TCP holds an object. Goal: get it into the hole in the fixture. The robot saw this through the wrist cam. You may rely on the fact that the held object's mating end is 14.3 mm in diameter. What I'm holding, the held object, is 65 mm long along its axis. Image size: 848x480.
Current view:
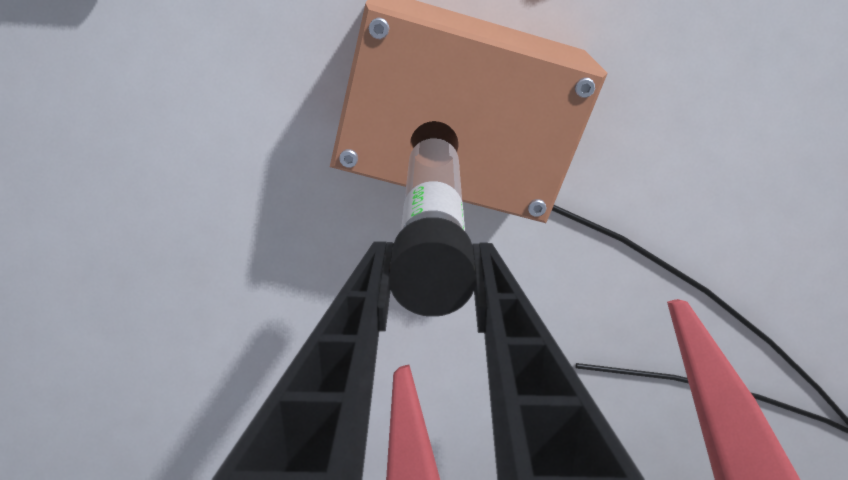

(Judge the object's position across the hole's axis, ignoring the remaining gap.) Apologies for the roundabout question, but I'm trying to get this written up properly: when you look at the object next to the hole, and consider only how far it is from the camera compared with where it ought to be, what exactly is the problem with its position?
It's too close to the camera
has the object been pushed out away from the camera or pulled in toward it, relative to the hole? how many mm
pulled in toward the camera, 1.8 mm
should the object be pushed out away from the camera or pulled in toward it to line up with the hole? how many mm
pushed out away from the camera, 1.8 mm
